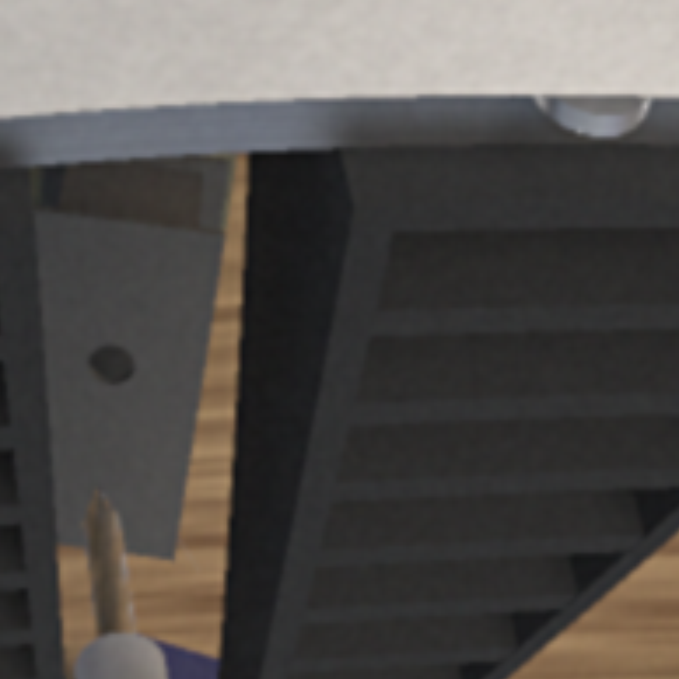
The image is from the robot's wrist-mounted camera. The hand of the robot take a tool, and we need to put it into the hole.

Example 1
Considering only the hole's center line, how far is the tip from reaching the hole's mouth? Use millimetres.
29.4 mm
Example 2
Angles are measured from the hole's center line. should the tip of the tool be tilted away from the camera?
no
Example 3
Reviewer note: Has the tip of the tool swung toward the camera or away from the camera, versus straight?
The tip has swung 2.0° away from the camera.
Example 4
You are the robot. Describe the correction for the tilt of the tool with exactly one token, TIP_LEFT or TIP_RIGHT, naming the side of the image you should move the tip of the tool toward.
TIP_RIGHT
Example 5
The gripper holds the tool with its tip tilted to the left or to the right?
The tip is tilted to the left.
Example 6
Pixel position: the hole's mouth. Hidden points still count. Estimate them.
(111, 364)
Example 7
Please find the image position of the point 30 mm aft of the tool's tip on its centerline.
(117, 646)
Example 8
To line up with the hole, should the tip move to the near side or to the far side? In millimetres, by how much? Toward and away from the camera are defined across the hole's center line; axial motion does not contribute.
Near side, 0.1 mm
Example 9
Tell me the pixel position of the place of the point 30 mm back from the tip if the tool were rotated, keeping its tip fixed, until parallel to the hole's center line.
(72, 648)
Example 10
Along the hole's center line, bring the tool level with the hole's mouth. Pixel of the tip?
(116, 366)
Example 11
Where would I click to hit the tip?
(97, 490)
